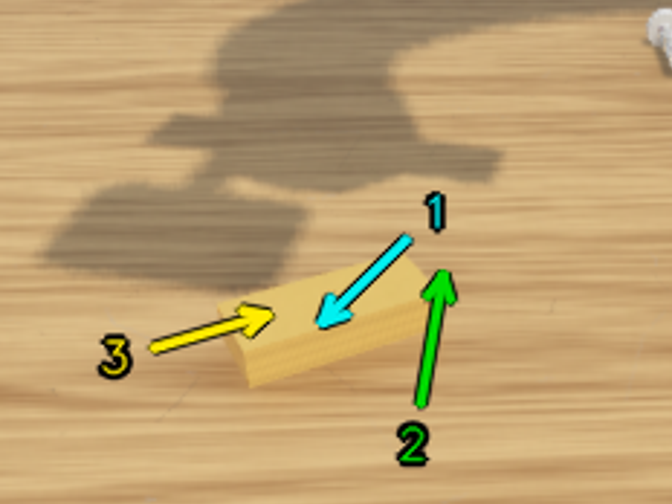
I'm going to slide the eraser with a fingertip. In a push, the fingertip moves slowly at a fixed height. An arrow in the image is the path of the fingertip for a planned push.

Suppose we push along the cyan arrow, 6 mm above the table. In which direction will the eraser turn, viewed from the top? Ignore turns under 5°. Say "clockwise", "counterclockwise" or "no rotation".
clockwise
